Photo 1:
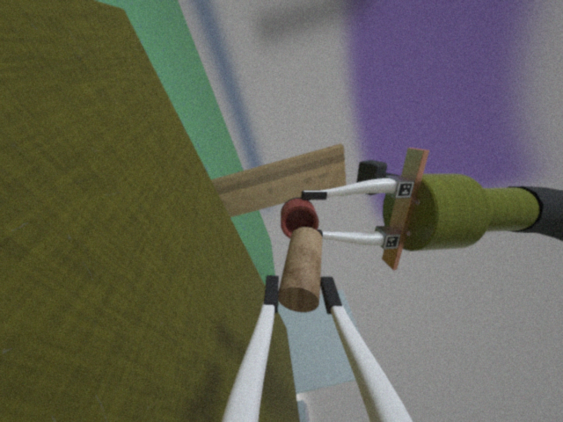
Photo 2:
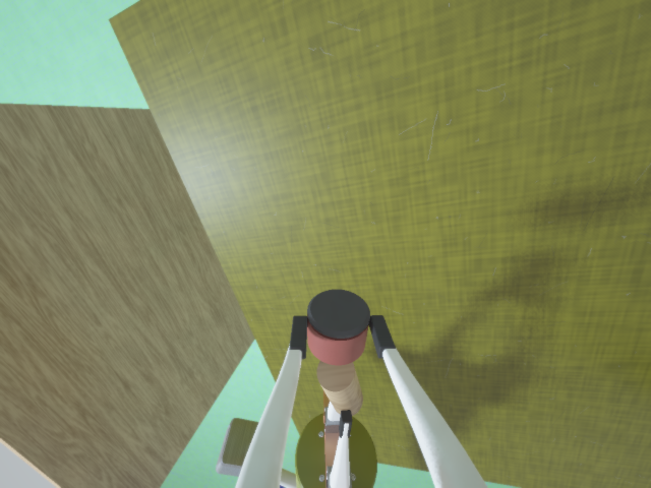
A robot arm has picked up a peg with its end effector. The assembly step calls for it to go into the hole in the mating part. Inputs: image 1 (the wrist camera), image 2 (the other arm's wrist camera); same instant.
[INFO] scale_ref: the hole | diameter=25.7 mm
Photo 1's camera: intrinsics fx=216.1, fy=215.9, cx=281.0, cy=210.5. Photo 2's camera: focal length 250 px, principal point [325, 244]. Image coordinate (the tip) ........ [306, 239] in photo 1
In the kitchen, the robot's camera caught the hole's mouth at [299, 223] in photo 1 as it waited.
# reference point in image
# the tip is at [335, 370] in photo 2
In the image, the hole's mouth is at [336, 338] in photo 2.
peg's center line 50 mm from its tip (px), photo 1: [298, 296]
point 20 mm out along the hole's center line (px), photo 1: [301, 234]
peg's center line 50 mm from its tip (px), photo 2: [346, 396]
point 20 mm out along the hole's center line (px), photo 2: [334, 359]
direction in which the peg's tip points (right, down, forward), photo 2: [-0.20, -0.73, -0.65]
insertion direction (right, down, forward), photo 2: [0.03, -0.86, -0.51]
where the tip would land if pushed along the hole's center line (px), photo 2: [337, 343]
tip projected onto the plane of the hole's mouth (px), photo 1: [303, 224]
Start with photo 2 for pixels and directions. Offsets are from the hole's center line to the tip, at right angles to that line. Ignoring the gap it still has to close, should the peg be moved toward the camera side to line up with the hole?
No
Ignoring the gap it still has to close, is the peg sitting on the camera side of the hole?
Yes
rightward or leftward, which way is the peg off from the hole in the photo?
rightward
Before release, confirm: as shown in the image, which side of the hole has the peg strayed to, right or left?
Right
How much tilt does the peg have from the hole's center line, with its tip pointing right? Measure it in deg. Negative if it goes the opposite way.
-12
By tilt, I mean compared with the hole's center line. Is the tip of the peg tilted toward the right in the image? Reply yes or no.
no
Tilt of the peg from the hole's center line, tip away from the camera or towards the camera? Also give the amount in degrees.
towards, 12 deg
